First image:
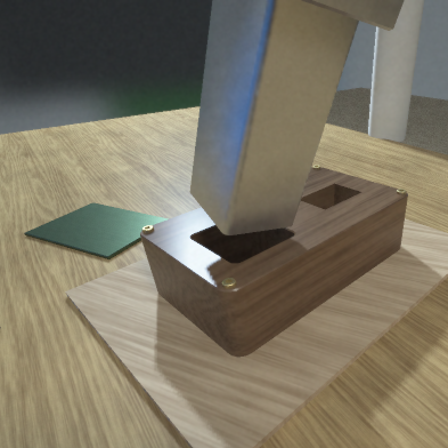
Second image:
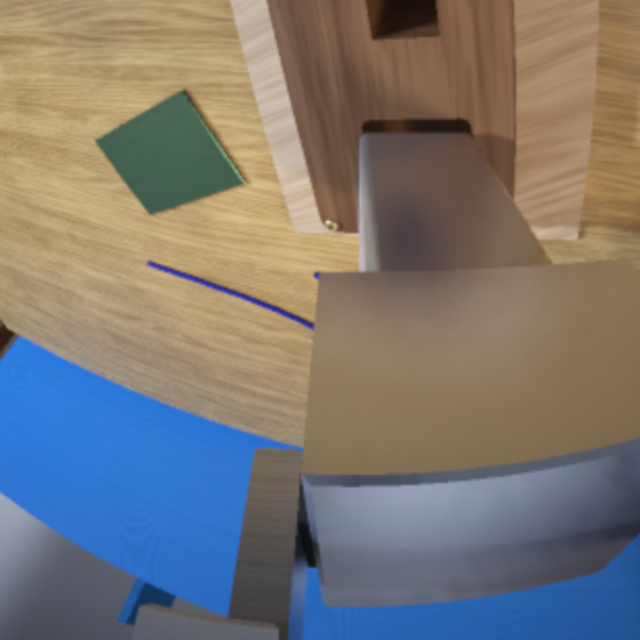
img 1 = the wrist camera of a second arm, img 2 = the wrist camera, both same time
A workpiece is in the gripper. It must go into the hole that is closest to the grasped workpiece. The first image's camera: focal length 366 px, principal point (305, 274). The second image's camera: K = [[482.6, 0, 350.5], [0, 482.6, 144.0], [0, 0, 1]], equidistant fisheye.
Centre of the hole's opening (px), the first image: (242, 234)
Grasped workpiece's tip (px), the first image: (242, 208)
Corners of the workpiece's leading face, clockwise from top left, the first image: (187, 189), (255, 186), (295, 226), (224, 236)
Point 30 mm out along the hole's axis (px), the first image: (235, 180)
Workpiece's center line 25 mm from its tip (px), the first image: (251, 162)
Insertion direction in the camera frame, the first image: [0.02, 0.82, 0.56]
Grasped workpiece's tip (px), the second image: (414, 185)
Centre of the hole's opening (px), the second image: (420, 166)
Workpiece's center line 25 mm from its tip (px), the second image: (423, 218)
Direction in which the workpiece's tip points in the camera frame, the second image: [0.00, -0.35, 0.94]
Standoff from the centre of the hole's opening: 14.9 mm
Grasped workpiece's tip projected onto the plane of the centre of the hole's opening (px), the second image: (419, 162)
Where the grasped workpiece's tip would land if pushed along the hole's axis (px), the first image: (245, 233)
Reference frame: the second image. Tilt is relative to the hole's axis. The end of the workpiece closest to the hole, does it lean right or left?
It leans left.
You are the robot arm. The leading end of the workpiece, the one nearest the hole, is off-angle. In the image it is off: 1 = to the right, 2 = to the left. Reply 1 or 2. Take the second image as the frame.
2
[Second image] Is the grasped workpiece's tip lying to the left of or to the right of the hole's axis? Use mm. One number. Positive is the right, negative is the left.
-0.5
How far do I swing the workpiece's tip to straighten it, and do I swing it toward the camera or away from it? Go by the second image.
14°, toward the camera
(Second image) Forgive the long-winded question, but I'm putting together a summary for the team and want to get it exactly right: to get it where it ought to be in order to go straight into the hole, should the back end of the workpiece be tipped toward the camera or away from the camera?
Away
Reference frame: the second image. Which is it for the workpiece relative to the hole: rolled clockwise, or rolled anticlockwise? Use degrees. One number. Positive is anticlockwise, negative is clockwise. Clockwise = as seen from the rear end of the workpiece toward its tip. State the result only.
-8
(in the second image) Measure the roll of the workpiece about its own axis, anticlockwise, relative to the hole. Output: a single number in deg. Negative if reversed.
-8
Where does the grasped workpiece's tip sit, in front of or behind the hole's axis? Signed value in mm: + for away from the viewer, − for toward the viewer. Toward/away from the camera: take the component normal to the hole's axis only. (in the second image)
-1.7
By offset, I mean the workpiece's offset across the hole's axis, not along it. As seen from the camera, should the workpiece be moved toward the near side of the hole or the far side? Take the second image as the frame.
far
